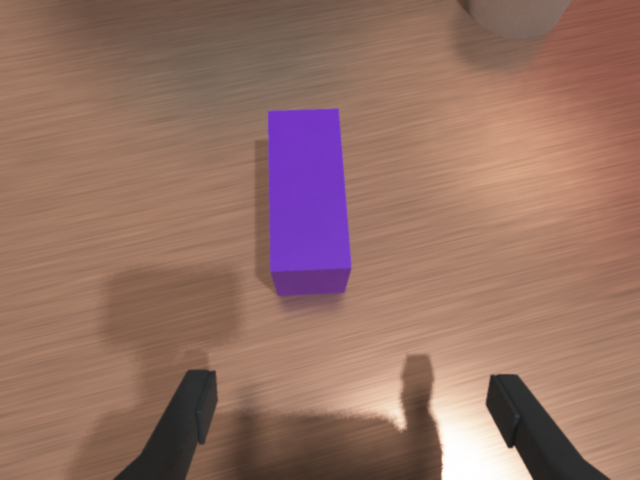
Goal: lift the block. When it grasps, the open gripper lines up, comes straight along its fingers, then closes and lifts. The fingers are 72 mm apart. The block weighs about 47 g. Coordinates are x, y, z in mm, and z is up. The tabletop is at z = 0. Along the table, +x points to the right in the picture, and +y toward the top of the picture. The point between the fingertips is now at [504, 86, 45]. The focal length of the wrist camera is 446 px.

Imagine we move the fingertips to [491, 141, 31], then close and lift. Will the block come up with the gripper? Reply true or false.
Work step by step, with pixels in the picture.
Open fingertips: [200, 214] and [413, 218]
Their height above the table: 31 mm
Way in: clear.
The fingers overlap it by 7 mm from their tips.
Width at the pads: 26 mm
Once gripped, the pads press on it head-on.
Weight: about 47 g
Center of mass: [307, 204]
The pads can hold that.
Answer: true
